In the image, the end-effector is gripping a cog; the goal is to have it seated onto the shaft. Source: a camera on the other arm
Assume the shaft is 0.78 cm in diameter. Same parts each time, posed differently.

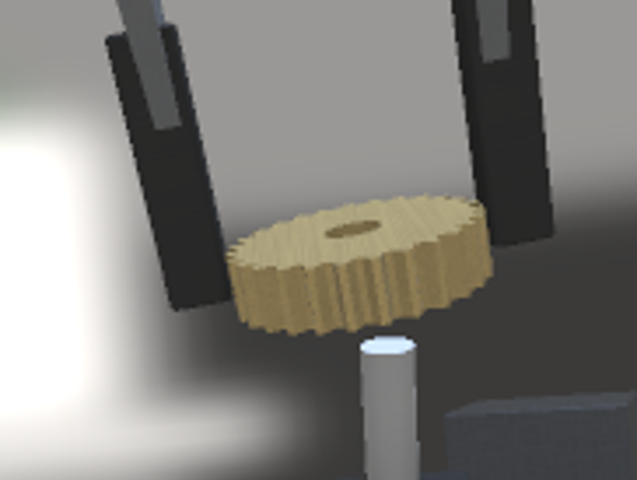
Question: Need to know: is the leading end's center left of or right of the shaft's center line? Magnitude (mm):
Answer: Left, 3 mm
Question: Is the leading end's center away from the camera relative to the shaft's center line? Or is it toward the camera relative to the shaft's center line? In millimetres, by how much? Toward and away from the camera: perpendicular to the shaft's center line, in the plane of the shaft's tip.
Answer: Away, 2 mm
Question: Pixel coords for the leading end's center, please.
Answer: (362, 288)
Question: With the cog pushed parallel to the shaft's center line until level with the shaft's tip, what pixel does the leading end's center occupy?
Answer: (365, 342)

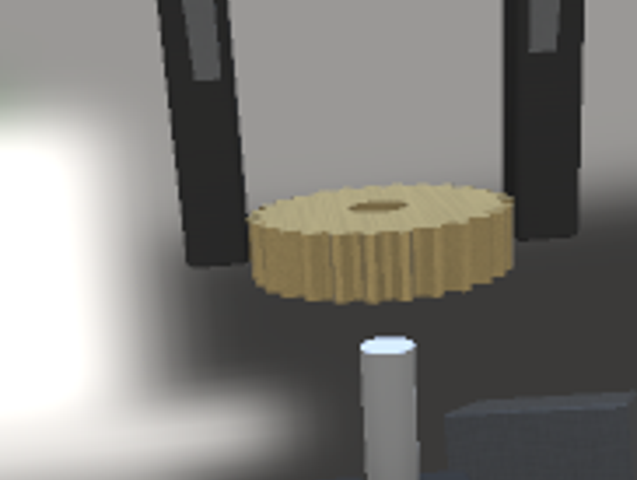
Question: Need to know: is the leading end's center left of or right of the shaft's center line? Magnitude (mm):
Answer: 0 mm
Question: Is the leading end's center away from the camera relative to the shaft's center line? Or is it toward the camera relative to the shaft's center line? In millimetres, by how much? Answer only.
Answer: Away, 2 mm
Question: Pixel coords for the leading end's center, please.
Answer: (380, 267)
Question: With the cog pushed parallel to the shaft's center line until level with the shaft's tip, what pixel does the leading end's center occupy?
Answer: (383, 340)
